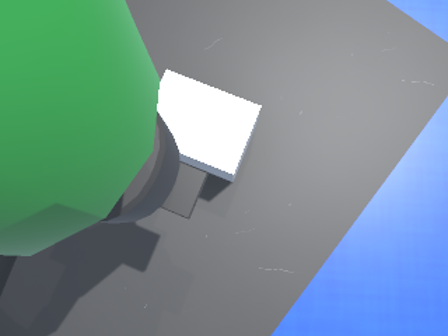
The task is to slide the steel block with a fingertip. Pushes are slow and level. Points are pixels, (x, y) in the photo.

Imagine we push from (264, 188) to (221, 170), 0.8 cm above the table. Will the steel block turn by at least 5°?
Yes
